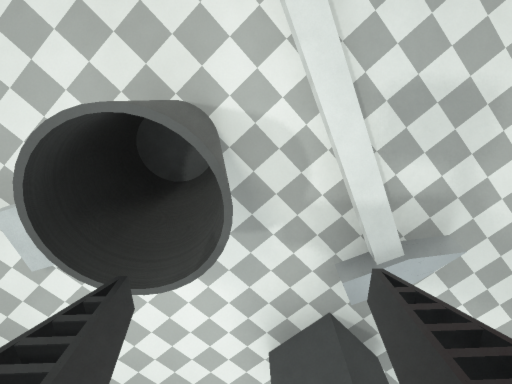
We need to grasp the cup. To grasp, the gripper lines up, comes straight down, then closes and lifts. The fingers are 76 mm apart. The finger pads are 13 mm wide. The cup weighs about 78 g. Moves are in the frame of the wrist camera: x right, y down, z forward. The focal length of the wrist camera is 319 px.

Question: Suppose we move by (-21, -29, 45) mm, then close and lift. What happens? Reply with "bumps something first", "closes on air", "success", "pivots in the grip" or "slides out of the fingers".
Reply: success

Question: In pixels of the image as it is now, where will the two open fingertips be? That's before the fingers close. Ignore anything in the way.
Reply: (124, 198) and (289, 194)

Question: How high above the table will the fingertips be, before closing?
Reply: 79 mm
